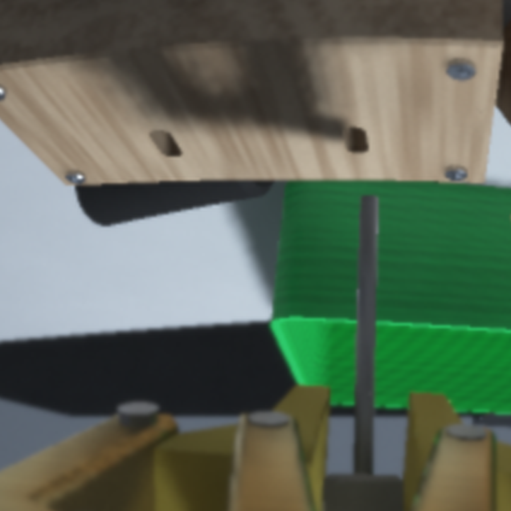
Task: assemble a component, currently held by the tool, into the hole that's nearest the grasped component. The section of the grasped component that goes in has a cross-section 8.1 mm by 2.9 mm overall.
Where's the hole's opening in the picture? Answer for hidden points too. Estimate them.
[355, 140]

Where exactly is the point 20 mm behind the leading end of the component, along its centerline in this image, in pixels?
[366, 325]

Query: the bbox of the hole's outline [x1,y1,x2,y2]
[342, 127, 368, 153]

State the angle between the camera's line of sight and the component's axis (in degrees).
65

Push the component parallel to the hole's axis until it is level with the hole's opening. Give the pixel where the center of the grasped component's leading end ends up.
[374, 136]

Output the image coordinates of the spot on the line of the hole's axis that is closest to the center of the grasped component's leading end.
[350, 208]

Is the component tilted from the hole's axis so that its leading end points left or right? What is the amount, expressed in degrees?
2° left

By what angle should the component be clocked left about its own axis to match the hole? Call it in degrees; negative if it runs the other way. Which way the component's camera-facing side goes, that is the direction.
6

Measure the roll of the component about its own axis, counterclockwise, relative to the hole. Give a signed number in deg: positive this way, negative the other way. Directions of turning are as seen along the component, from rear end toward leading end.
-6

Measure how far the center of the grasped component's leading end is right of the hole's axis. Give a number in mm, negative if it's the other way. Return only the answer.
3.0

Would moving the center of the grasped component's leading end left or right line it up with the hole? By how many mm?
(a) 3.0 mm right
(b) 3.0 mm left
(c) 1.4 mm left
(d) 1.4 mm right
b

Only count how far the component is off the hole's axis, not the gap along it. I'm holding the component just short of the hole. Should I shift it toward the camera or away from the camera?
I should shift it away from the camera.

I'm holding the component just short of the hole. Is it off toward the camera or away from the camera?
It's off toward the camera.

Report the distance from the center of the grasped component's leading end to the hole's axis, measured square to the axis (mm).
3.5
